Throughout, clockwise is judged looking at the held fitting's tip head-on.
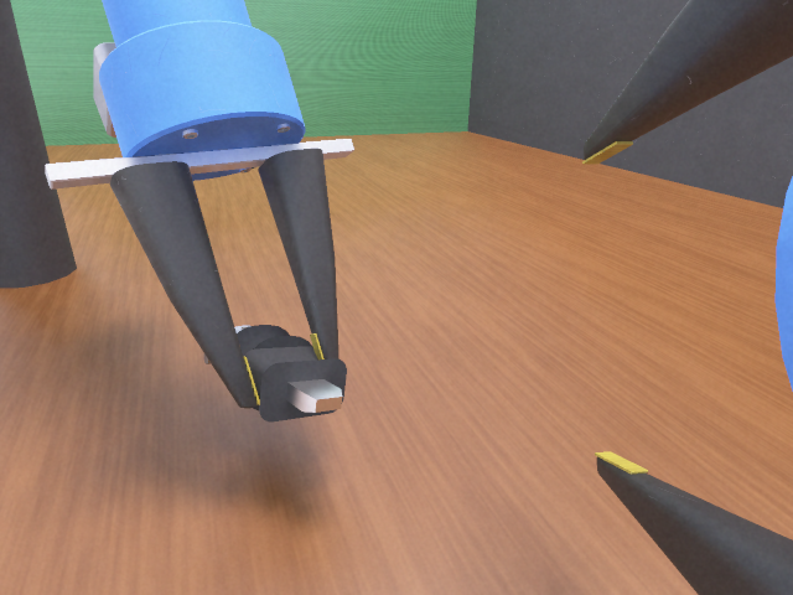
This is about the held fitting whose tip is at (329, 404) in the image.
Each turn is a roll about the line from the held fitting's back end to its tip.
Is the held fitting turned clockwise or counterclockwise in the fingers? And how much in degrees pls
clockwise, 15.6 degrees
